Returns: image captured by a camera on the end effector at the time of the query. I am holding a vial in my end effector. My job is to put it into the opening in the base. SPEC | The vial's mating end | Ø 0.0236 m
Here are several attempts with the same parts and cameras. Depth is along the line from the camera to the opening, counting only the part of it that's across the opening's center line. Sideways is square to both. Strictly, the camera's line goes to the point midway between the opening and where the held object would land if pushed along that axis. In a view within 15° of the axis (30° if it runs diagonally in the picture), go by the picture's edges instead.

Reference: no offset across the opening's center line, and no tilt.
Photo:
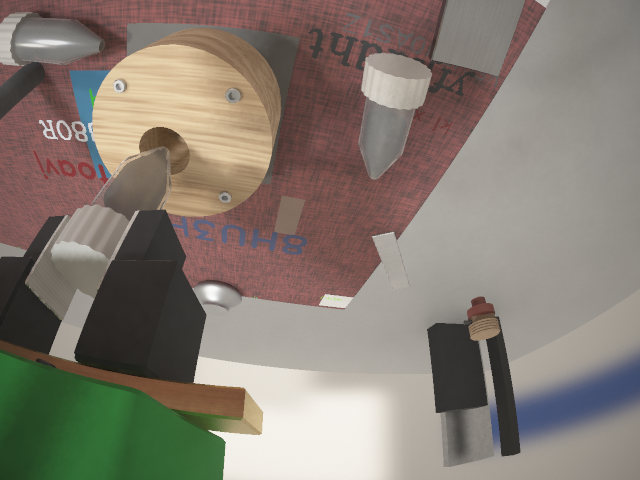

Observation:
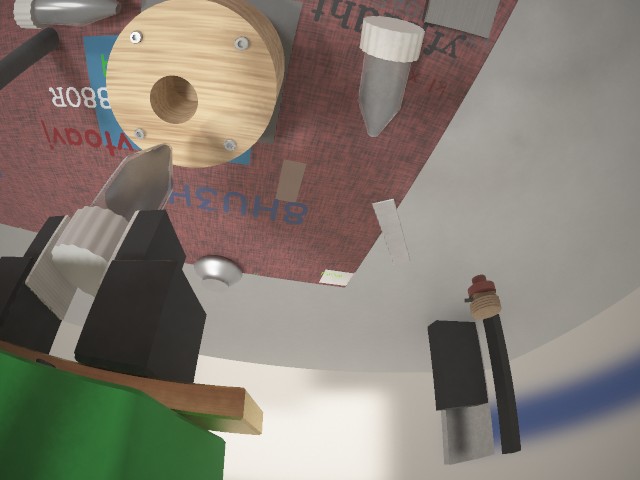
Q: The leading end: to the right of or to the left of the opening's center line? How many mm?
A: Right, 12 mm

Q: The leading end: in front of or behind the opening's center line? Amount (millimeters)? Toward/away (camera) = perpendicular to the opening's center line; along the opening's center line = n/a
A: Behind, 8 mm

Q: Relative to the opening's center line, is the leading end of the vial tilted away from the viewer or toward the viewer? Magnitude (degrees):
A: Toward, 3 deg

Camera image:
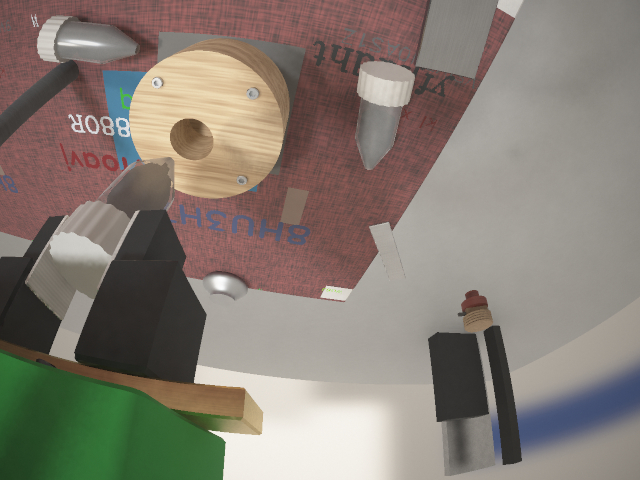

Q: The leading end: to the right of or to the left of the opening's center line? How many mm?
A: Left, 2 mm

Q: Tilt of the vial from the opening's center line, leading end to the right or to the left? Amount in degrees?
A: Right, 3 deg

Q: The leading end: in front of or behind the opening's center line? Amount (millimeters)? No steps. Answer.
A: In front, 2 mm

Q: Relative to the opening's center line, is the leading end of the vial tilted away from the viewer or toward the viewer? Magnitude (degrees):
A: Away, 2 deg

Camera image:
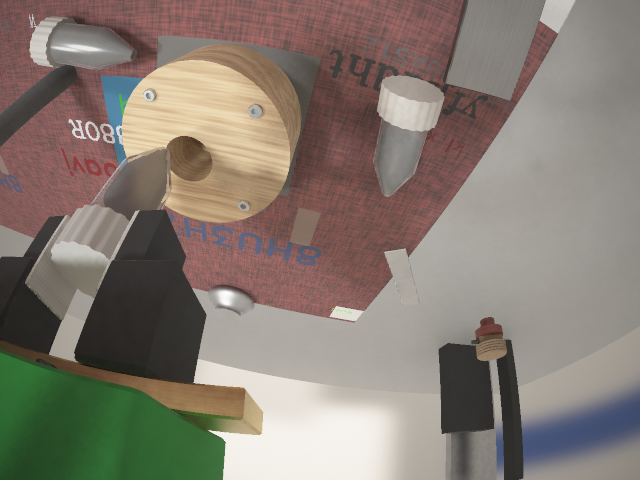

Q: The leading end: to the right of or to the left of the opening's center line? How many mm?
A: Left, 11 mm

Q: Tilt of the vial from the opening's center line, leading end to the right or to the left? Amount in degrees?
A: Left, 5 deg

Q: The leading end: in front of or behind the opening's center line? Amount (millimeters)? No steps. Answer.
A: In front, 2 mm

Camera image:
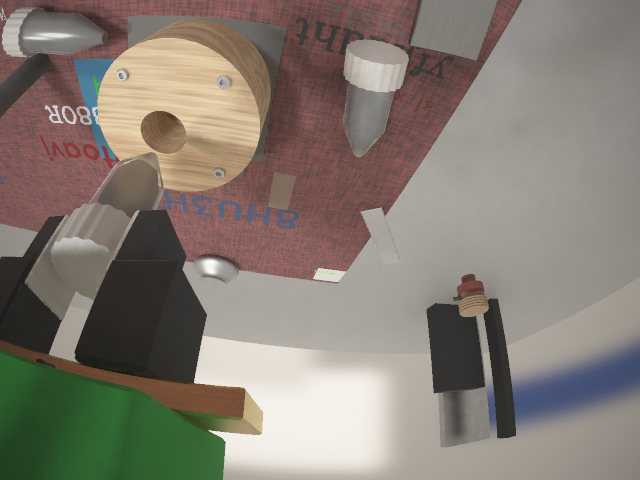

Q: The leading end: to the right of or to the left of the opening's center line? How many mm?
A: Right, 2 mm

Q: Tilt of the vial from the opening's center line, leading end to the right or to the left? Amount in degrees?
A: 0 deg

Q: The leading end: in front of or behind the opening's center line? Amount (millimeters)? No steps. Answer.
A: Behind, 1 mm

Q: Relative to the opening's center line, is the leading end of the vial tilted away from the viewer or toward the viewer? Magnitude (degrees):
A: Away, 9 deg

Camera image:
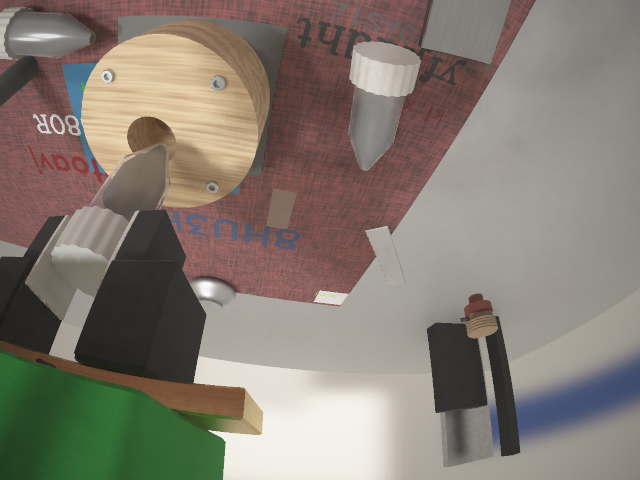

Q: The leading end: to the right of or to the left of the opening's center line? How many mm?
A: Right, 6 mm

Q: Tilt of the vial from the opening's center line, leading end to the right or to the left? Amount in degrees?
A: Left, 2 deg

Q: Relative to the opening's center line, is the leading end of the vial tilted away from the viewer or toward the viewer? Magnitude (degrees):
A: Toward, 1 deg

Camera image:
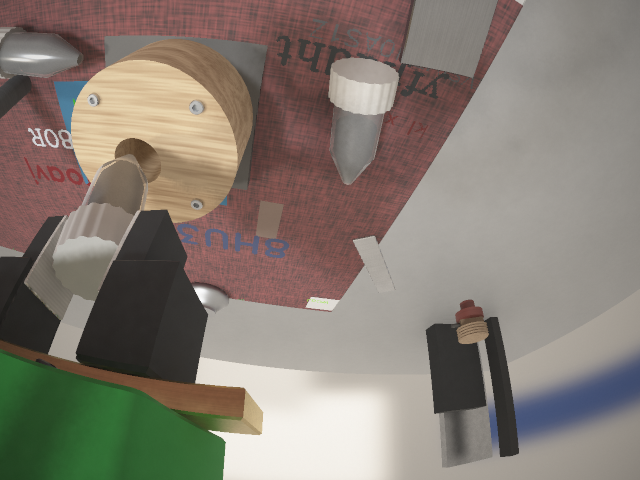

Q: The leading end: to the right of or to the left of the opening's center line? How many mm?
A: Left, 3 mm

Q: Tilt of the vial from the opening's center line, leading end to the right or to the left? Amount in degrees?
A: Left, 10 deg

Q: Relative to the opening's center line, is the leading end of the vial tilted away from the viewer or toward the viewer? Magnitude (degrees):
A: Away, 14 deg

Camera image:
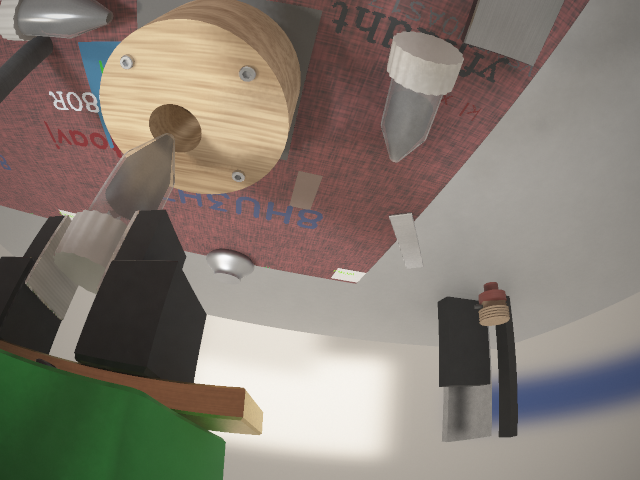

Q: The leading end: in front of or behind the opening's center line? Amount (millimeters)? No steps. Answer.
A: Behind, 4 mm

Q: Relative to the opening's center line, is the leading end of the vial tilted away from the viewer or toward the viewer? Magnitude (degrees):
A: Toward, 1 deg
